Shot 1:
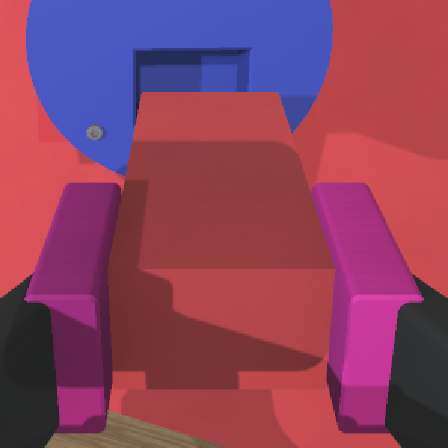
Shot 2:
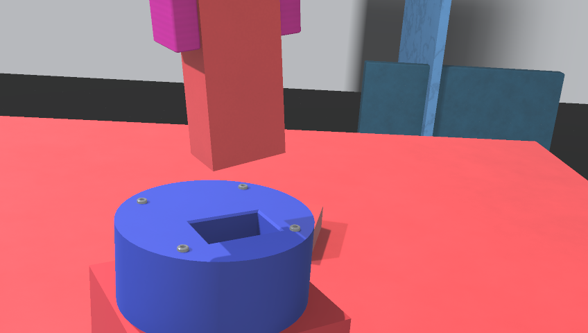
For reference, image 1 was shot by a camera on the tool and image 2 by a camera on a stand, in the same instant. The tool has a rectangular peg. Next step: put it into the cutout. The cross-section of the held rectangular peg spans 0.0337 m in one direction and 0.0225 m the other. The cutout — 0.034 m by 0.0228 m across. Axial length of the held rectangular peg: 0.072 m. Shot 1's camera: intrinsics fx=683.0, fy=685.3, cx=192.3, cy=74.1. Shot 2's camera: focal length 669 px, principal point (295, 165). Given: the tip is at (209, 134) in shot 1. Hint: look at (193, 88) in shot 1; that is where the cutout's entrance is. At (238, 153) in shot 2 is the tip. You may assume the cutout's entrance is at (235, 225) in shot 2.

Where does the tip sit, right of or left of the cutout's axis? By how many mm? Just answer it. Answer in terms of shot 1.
left, 0.1 mm
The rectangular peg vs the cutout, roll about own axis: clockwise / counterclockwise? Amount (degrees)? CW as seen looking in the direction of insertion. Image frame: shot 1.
counterclockwise, 1 degree
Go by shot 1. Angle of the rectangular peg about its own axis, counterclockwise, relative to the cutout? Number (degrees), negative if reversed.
+1
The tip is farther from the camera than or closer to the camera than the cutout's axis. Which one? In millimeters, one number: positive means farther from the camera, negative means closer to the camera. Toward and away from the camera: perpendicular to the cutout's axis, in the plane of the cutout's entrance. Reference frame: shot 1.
0.0
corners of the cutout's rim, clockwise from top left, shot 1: (136, 52), (251, 50), (247, 122), (136, 125)
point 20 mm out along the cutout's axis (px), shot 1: (202, 113)
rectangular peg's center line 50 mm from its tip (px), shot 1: (215, 248)
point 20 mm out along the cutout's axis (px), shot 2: (236, 183)
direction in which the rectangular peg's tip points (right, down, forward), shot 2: [0.03, 0.91, 0.41]
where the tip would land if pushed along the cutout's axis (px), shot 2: (235, 225)
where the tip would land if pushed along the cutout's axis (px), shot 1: (193, 88)
